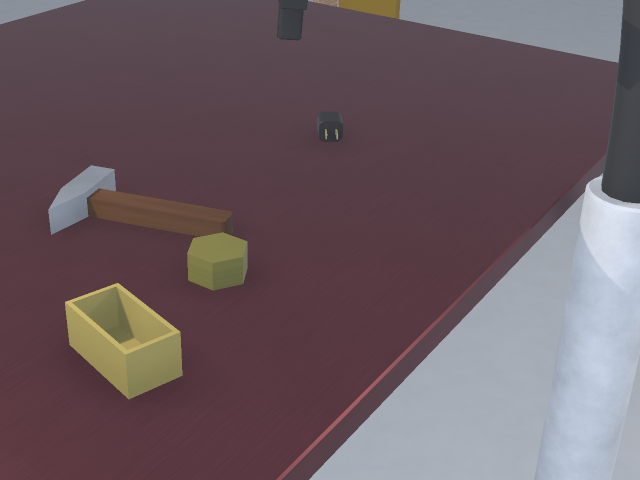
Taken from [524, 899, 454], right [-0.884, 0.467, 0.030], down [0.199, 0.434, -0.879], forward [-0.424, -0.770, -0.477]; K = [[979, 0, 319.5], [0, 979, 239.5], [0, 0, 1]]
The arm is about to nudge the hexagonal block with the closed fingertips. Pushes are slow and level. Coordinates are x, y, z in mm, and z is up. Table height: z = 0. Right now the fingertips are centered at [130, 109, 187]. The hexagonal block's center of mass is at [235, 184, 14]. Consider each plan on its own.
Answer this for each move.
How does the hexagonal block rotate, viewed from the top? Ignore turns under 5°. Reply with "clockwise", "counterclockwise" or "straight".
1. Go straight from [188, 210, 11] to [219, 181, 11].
counterclockwise
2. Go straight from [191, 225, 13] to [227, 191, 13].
straight
